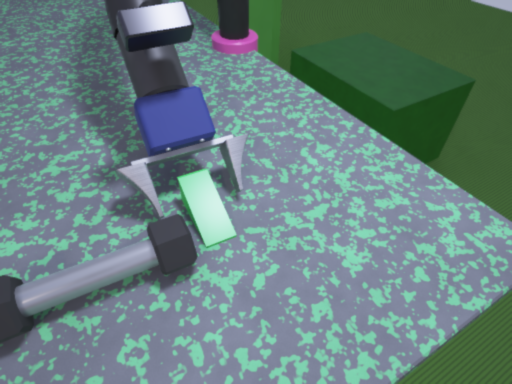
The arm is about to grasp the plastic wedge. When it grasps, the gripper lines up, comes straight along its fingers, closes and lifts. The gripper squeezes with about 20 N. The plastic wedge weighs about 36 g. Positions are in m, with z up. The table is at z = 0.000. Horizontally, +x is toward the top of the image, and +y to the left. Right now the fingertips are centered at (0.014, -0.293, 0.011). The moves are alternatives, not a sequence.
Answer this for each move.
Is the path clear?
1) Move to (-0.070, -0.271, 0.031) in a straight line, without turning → No
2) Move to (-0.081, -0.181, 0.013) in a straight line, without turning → No
